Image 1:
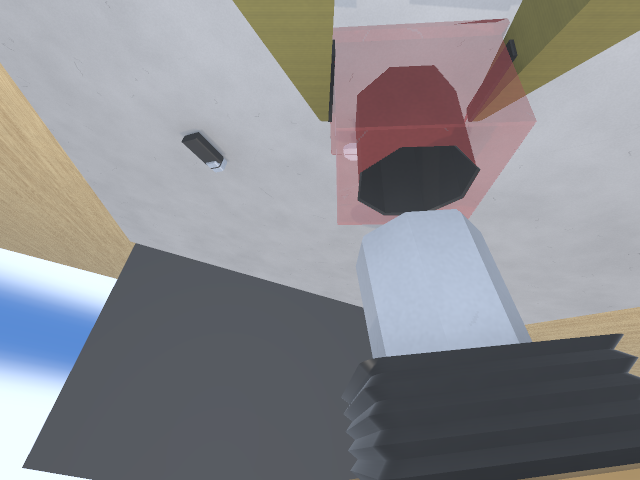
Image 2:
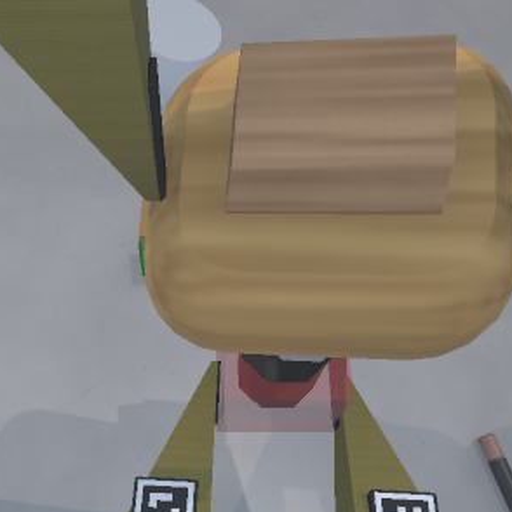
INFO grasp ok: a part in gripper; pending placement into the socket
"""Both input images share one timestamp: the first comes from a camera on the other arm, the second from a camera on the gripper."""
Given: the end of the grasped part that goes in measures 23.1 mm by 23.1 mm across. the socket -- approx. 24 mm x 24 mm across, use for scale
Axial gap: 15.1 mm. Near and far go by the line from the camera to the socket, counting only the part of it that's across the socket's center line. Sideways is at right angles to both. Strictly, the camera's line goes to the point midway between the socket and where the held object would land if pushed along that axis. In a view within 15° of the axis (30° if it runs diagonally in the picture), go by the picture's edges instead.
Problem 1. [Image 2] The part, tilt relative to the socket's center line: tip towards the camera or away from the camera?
Away
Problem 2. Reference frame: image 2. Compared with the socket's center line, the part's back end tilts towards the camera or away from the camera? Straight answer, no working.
Towards
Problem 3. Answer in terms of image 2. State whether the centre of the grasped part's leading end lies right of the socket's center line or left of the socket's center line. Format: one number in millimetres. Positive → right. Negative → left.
2.3
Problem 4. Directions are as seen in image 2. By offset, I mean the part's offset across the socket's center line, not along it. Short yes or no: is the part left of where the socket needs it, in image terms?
No
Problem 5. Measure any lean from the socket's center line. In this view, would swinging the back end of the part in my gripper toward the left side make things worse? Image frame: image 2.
Yes
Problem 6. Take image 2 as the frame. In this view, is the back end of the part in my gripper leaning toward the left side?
Yes
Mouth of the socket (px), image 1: (414, 186)
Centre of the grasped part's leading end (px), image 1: (413, 245)
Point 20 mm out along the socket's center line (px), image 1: (427, 269)
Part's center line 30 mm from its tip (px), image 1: (466, 412)
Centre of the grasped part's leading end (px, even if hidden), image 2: (303, 318)
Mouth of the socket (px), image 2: (286, 341)
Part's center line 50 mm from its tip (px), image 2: (322, 215)
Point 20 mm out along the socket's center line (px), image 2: (298, 307)
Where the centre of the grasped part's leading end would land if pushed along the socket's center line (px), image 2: (294, 343)
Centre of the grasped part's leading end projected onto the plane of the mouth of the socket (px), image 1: (405, 184)
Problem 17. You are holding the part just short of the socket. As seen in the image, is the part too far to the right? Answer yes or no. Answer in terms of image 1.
No
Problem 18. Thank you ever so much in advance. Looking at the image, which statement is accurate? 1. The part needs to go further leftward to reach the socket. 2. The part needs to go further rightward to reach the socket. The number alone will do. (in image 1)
2
